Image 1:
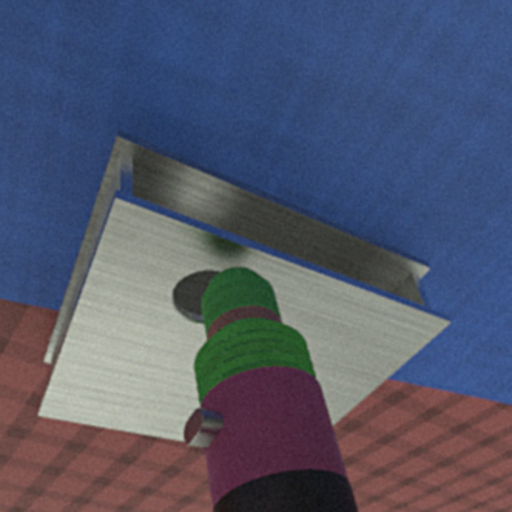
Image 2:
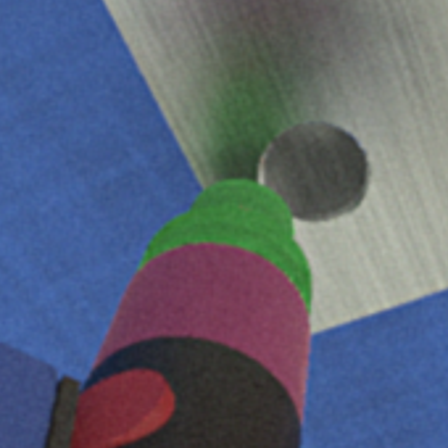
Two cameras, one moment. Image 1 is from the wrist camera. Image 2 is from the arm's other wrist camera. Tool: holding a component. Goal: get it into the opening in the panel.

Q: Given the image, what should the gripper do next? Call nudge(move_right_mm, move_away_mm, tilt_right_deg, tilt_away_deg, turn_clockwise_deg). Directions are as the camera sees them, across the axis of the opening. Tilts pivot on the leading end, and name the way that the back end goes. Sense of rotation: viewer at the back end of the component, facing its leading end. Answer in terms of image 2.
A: nudge(12.0, -4.9, 3, 2, 0)
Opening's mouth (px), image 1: (207, 298)
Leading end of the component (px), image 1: (235, 288)
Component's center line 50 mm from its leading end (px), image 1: (273, 461)
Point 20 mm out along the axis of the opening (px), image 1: (212, 355)
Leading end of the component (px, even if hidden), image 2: (243, 217)
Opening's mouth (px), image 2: (314, 175)
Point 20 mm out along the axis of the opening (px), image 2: (315, 229)
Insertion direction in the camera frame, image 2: [0.02, -0.60, 0.80]
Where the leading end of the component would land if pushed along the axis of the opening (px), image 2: (246, 195)
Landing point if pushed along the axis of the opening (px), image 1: (232, 265)
